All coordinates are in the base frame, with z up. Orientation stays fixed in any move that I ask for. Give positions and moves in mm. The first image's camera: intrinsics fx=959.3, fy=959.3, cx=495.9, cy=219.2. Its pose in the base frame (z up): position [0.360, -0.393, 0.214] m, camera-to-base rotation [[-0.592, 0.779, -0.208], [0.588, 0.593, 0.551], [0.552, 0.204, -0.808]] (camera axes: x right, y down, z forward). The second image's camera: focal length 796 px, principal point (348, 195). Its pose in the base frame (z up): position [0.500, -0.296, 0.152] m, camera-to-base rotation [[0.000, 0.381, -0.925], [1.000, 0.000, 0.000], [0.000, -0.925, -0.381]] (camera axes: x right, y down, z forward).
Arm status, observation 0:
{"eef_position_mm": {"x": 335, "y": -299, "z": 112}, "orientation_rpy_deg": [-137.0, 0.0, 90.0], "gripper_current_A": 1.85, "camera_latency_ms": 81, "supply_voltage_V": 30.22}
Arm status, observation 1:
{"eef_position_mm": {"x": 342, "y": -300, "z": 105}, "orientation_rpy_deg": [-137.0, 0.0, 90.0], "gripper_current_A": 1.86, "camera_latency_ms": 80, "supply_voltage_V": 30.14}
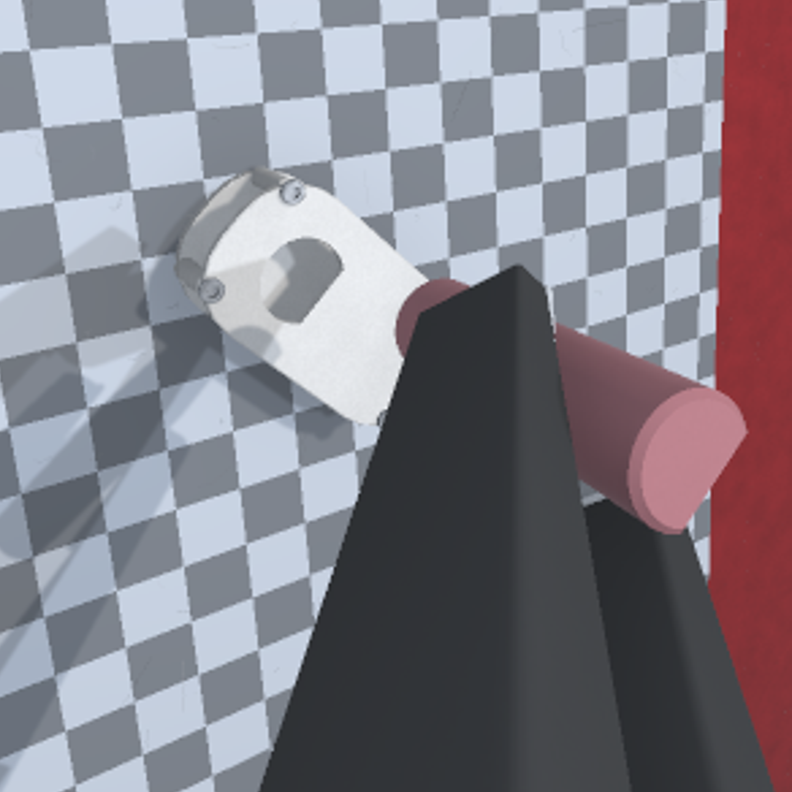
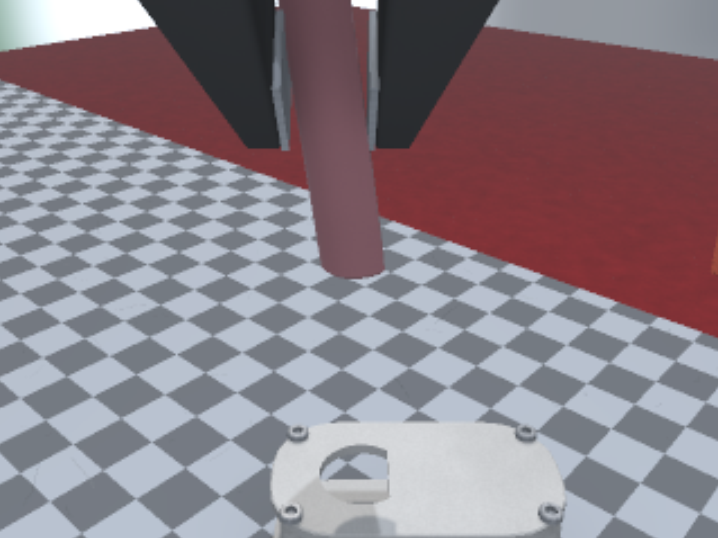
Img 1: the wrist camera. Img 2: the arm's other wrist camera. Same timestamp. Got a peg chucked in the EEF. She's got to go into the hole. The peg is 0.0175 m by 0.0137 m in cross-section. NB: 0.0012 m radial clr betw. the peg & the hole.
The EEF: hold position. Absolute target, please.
{"x": 342, "y": -300, "z": 105}
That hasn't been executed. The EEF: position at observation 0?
{"x": 335, "y": -299, "z": 112}
